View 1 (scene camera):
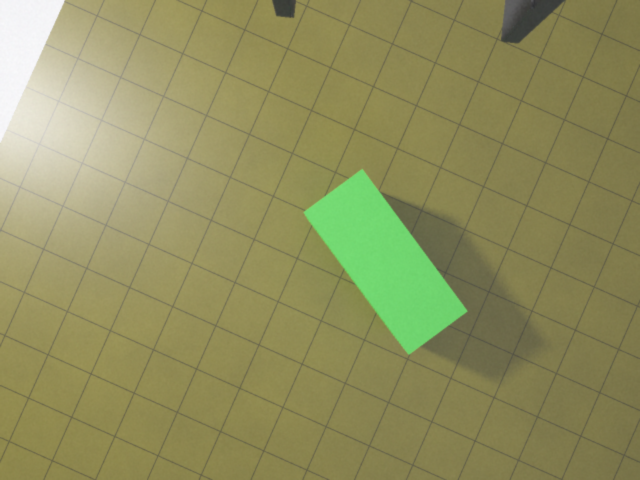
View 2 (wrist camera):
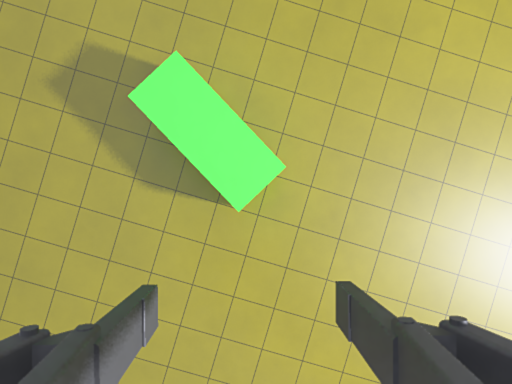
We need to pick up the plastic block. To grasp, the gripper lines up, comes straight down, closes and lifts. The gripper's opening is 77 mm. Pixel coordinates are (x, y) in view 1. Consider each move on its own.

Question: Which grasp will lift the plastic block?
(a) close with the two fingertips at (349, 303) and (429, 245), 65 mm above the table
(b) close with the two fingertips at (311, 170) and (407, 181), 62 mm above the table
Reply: (a)

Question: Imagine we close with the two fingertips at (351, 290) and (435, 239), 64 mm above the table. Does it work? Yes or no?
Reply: Yes

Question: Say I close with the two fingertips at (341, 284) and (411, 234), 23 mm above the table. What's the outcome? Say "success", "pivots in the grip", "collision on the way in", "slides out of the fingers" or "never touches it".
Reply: success

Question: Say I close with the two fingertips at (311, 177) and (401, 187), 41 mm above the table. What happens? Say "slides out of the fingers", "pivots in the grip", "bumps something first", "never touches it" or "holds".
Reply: slides out of the fingers

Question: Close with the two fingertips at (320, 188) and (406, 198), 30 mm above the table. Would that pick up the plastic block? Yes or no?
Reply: No

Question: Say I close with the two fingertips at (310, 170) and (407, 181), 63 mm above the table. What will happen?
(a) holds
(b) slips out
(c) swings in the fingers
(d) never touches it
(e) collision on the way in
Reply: b

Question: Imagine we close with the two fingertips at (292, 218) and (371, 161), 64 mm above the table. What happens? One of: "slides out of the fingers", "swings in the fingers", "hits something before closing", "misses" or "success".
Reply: swings in the fingers

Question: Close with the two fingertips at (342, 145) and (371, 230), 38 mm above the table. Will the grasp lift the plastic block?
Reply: No.

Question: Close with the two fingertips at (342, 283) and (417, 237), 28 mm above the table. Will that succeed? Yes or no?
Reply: Yes

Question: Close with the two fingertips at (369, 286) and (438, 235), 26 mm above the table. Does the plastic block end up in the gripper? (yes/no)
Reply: no
